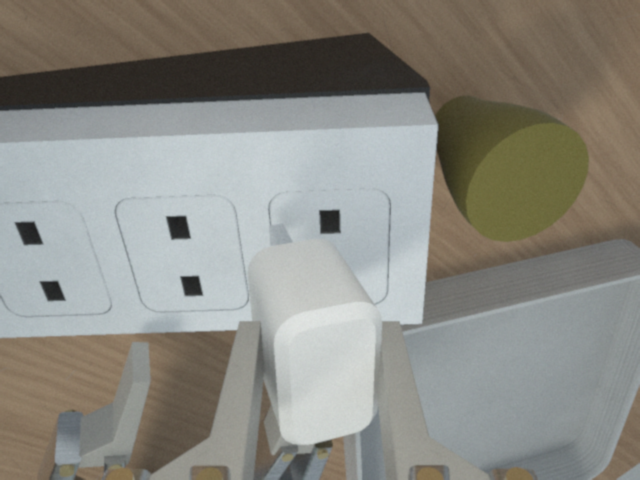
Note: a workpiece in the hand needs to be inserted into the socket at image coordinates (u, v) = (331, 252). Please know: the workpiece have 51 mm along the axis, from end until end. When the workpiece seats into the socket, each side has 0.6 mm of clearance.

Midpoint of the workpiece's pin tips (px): [277, 266]
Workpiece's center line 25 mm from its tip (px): [300, 315]
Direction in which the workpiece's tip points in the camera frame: [-0.30, -0.46, 0.84]
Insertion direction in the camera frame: [0.00, -0.58, 0.82]
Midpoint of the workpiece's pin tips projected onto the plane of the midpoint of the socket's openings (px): [279, 255]
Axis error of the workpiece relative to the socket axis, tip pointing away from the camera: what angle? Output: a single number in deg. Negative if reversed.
7
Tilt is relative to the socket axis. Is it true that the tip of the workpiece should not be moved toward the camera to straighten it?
No
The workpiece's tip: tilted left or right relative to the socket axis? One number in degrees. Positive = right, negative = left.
-17
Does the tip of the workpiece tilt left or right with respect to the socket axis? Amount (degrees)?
17° left
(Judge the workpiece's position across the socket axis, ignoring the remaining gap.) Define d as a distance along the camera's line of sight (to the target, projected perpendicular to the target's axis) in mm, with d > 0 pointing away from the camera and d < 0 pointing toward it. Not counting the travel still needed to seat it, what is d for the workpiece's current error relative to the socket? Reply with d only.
2
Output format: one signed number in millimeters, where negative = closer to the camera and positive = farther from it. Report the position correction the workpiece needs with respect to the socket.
-2
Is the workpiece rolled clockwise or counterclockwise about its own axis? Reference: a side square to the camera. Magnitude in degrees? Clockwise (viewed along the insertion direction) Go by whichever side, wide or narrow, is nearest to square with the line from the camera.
18° clockwise
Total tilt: 18°
